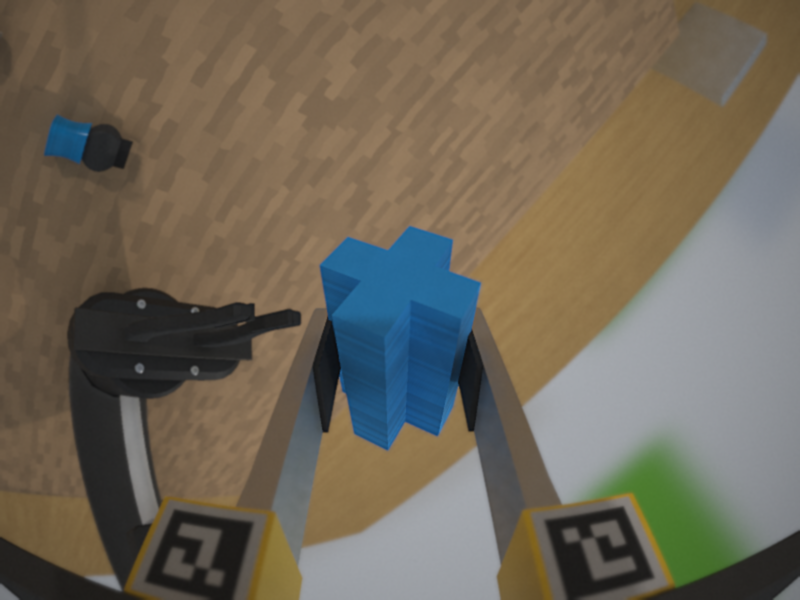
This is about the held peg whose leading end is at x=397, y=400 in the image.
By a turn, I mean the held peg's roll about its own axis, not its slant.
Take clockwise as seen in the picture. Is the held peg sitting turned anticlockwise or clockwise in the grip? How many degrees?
clockwise, 28 degrees

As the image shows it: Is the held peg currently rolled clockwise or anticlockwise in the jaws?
clockwise
